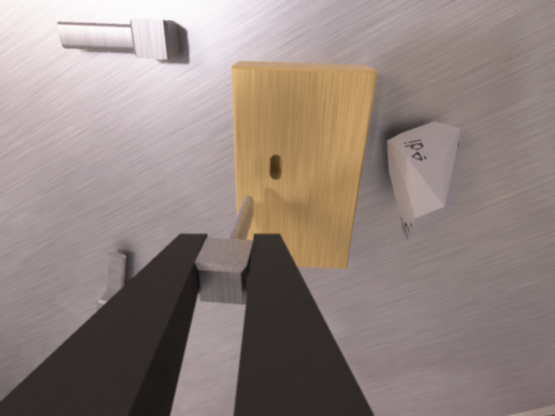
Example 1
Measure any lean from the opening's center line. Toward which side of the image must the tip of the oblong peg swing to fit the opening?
Left

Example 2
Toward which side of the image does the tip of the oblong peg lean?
Right

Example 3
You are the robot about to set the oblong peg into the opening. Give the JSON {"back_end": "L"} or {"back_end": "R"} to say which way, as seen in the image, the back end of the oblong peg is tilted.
{"back_end": "L"}

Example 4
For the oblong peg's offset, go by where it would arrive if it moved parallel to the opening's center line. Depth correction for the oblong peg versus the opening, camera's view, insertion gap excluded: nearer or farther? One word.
nearer

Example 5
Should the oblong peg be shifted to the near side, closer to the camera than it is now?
Yes

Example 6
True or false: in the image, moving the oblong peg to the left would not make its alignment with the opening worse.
False
